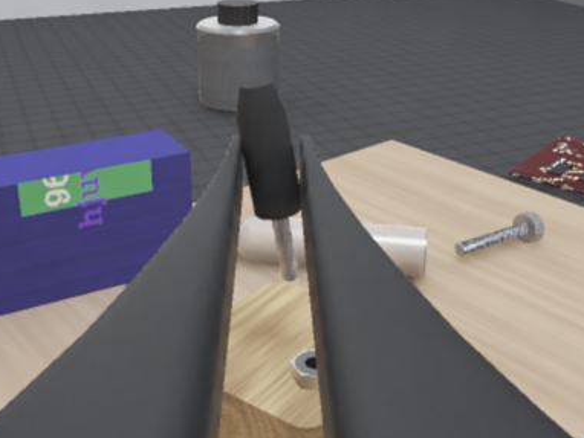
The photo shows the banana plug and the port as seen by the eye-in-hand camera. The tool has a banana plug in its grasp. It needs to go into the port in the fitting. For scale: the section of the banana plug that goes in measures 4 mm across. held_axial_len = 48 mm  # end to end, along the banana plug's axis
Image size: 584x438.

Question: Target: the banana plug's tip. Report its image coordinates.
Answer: [291, 278]

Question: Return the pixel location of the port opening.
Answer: [314, 362]

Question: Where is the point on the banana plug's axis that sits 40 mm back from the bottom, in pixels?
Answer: [261, 116]

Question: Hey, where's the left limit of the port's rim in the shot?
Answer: [304, 362]

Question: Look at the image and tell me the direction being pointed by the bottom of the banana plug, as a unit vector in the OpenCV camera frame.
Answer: [0.16, 0.92, 0.36]

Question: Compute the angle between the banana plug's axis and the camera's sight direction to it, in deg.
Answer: 59.3 degrees

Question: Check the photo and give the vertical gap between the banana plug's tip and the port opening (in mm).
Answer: 18 mm

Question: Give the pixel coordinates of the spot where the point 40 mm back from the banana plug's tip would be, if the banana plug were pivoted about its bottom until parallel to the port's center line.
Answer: [292, 113]

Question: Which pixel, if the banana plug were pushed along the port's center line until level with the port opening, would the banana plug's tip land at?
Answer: [290, 343]

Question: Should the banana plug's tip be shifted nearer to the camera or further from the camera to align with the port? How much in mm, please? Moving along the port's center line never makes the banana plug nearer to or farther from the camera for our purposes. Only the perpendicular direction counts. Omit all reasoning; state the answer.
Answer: nearer, 7 mm

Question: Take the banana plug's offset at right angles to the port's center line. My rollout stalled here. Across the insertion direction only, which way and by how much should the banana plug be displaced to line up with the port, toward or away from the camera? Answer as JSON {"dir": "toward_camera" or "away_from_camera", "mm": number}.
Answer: {"dir": "toward_camera", "mm": 7}

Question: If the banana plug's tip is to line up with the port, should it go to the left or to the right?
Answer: right

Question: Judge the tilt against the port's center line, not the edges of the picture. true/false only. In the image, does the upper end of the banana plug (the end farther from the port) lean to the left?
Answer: true

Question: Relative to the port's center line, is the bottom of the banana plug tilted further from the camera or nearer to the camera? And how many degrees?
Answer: further, 1.0 degrees

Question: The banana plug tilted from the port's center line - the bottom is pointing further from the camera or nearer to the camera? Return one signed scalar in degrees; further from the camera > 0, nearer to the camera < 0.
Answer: 1.0
